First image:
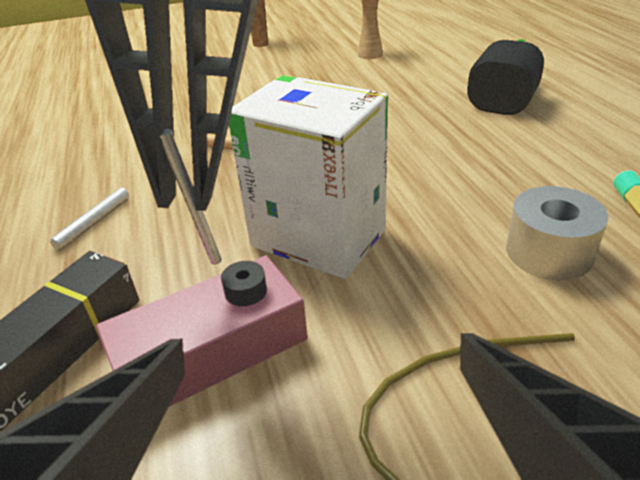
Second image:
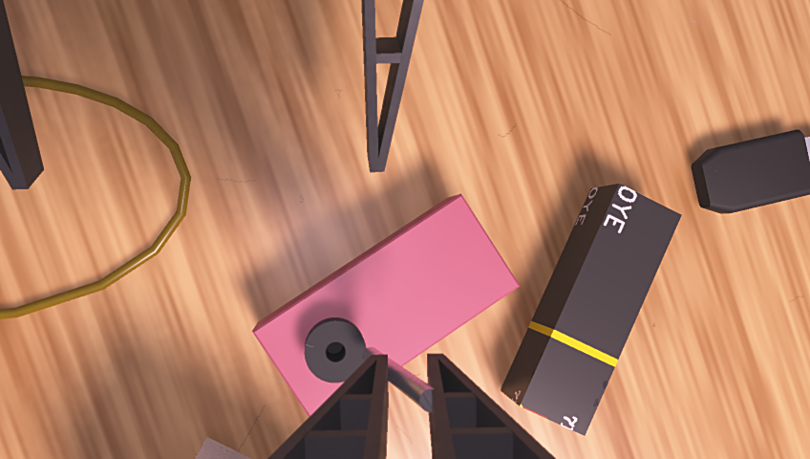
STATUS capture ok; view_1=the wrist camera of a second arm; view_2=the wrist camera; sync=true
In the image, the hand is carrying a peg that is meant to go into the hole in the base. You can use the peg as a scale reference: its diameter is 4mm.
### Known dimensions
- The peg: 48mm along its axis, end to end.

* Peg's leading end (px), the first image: [216, 261]
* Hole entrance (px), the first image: [242, 274]
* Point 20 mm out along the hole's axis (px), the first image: [233, 227]
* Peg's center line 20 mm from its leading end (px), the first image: [196, 212]
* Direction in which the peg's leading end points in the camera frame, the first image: [0.19, 0.77, 0.61]
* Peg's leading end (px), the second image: [370, 355]
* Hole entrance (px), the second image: [335, 352]
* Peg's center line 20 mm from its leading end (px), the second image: [391, 370]
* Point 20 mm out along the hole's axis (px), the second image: [338, 366]
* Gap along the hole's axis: 6.3 mm
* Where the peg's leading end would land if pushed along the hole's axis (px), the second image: [368, 351]
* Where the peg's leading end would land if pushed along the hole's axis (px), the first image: [219, 275]
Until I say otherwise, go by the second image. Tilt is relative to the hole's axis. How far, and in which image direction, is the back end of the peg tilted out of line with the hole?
8° to the right
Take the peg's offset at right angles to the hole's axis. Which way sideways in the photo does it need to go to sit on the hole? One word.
left
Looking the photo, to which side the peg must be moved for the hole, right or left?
Left
